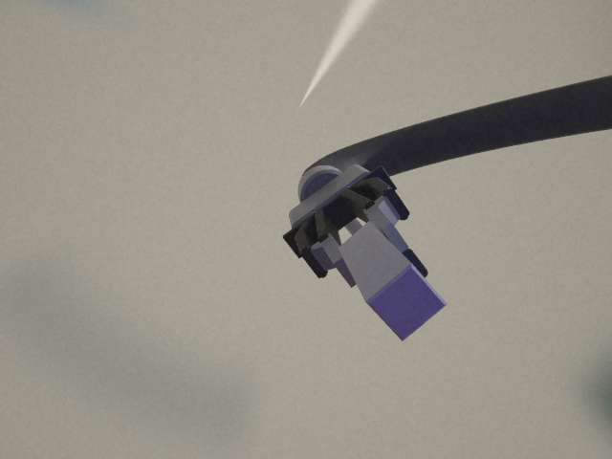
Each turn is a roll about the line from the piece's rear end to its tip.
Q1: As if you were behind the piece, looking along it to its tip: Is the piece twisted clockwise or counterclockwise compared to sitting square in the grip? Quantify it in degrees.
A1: clockwise, 6 deg
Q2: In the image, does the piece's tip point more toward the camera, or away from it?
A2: toward
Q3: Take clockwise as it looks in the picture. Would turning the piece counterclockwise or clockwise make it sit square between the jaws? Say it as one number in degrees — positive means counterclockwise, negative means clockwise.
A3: -6
